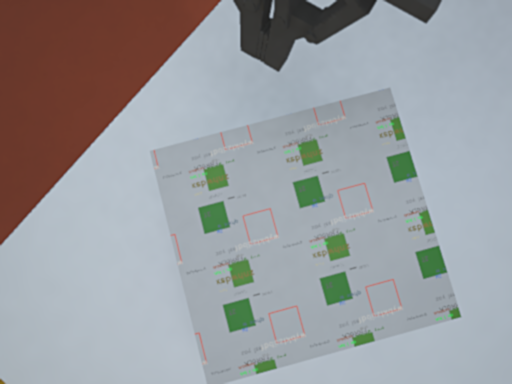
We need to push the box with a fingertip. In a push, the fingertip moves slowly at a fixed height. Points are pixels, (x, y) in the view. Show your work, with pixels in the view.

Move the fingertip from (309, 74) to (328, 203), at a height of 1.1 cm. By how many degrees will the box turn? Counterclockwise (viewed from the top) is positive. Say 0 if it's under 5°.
Center of mass: (295, 230)
Looking along the push, its line passes 3.3 cm left of the center of mass.
Pushing on the left turns it clockwise.
Answer: -33
